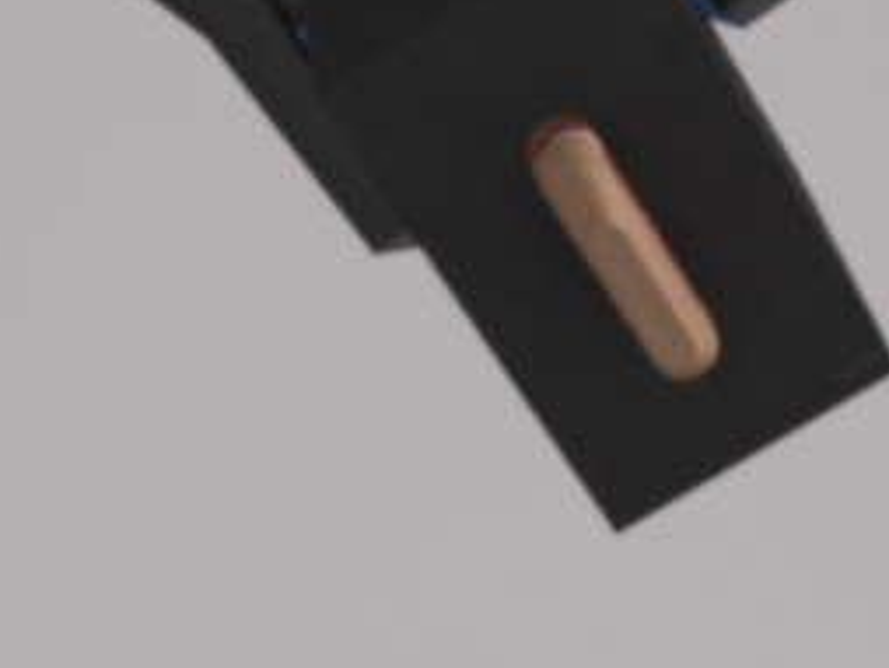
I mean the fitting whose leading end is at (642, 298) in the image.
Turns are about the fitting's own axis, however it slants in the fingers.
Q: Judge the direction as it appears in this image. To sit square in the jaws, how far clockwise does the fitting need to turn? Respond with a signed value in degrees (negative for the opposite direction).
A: -4

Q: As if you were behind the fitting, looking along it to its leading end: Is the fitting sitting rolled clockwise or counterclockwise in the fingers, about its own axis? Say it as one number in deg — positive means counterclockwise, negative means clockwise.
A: 4

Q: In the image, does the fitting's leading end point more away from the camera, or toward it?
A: Toward

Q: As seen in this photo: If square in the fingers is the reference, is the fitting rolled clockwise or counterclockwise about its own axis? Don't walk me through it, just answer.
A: Clockwise
